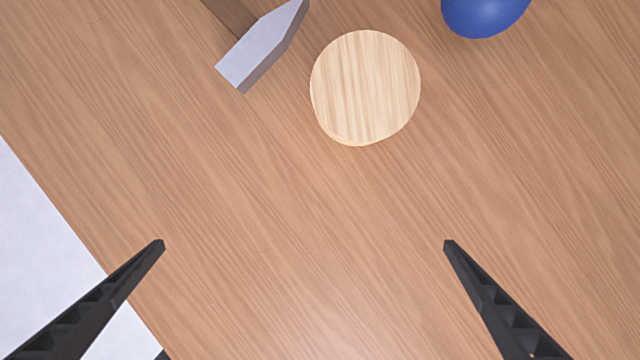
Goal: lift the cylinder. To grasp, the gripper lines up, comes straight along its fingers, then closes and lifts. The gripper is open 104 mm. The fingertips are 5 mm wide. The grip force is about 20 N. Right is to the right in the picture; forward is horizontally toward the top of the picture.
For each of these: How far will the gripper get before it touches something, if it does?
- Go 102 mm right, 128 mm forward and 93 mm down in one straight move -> About 142 mm
